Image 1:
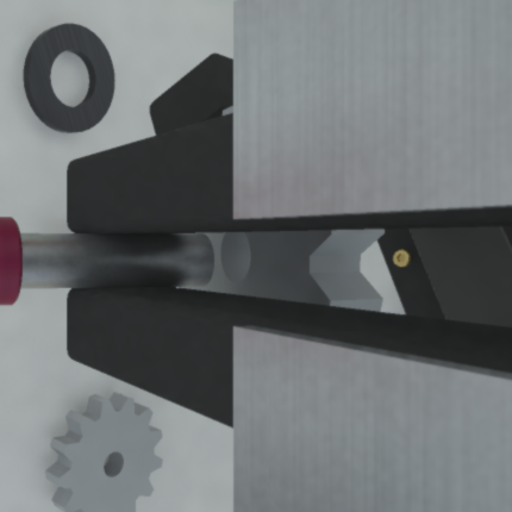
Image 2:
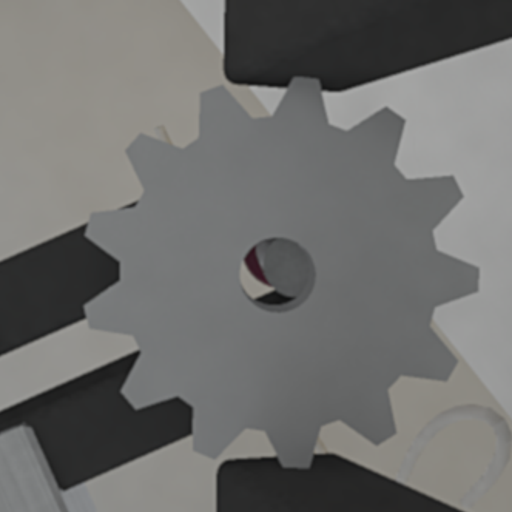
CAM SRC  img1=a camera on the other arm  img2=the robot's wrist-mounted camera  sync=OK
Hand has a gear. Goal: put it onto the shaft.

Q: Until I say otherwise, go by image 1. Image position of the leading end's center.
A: (235, 254)

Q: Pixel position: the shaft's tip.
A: (201, 259)

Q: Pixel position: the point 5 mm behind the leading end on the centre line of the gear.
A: (259, 254)

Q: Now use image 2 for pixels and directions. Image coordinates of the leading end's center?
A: (274, 270)

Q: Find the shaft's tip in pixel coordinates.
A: (295, 264)

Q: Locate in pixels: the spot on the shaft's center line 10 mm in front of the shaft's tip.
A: (301, 270)

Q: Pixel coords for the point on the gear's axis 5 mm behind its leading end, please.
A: (276, 272)

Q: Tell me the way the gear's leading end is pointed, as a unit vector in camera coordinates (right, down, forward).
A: [0.06, -0.04, 1.00]

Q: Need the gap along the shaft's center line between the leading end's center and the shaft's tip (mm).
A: 4.8

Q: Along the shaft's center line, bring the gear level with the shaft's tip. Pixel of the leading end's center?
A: (272, 267)

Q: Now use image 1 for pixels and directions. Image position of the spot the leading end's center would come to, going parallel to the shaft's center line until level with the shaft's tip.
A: (210, 254)

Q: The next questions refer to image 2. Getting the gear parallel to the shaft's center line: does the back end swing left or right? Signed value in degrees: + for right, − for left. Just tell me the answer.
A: -0.3

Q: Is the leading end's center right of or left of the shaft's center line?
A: left

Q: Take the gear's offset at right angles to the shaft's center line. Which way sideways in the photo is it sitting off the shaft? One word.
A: left

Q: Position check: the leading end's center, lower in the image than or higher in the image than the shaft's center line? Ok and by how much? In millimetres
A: 0.5 mm lower

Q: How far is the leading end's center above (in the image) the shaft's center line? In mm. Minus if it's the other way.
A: -0.5

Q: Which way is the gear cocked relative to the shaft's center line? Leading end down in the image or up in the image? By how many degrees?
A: 1.2° down

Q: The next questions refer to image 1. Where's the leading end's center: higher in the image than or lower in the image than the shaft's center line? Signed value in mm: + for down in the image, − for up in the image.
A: -0.9

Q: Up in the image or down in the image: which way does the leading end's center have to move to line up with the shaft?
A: down
